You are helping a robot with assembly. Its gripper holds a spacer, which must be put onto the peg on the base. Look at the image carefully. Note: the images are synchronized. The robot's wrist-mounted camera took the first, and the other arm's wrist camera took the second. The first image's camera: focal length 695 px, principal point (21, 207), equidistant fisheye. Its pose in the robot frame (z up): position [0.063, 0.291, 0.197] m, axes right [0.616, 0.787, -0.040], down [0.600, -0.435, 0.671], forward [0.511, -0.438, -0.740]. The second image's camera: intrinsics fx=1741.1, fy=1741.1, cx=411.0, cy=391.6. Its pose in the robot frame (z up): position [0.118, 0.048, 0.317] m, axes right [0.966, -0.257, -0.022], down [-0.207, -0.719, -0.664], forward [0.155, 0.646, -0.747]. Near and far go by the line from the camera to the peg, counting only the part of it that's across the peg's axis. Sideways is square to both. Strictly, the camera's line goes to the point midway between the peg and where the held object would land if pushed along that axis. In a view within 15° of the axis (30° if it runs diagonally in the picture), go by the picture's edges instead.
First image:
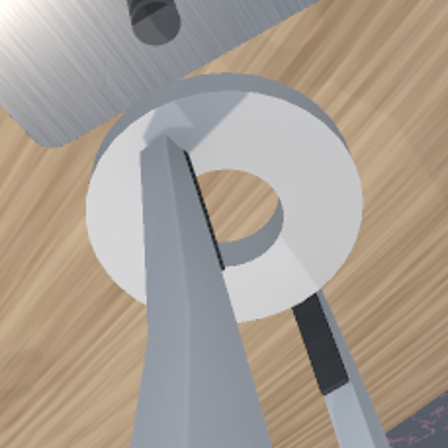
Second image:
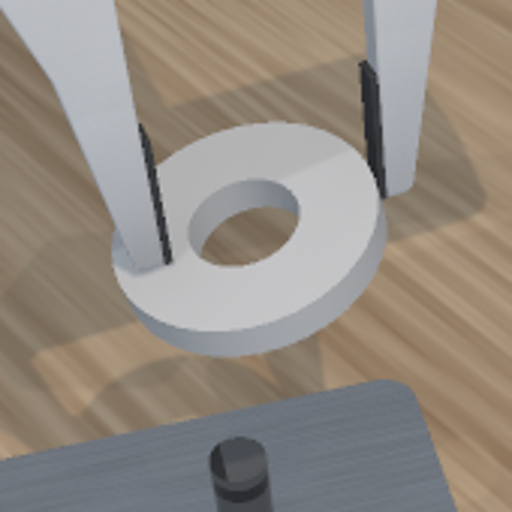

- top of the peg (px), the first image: (156, 24)
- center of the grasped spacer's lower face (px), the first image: (223, 196)
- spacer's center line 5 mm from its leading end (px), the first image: (224, 213)
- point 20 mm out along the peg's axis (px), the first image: (168, 68)
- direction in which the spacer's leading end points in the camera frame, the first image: [0.19, -0.56, 0.81]
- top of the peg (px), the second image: (237, 459)
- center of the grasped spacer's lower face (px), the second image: (254, 249)
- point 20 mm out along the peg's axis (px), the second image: (227, 391)
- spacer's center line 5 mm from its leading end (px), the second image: (247, 230)
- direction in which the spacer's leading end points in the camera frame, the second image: [0.20, 0.58, 0.79]
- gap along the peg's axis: 52.7 mm
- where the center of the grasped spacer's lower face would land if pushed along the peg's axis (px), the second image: (279, 444)
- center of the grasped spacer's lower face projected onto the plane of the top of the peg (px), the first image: (180, 47)

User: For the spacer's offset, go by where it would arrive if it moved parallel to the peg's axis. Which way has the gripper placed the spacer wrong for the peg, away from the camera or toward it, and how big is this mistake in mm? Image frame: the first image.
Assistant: Away from the camera, 7.7 mm.

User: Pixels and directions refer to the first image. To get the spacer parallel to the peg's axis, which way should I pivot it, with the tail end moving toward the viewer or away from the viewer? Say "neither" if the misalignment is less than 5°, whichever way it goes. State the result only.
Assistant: away

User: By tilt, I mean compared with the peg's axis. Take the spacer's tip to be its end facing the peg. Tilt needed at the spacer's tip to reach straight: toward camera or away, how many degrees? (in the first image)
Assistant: Toward, 10°

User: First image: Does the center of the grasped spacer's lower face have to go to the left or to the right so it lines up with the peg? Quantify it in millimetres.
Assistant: 3.9 mm left

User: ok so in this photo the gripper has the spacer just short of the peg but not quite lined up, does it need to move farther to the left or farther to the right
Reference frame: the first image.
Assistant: farther to the left

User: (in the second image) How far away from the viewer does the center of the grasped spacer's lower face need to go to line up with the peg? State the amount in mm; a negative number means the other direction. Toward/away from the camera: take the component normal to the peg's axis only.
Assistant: -2.3

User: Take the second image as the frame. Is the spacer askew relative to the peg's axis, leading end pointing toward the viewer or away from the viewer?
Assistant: away

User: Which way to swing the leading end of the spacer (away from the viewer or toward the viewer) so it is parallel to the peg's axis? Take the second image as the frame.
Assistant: toward
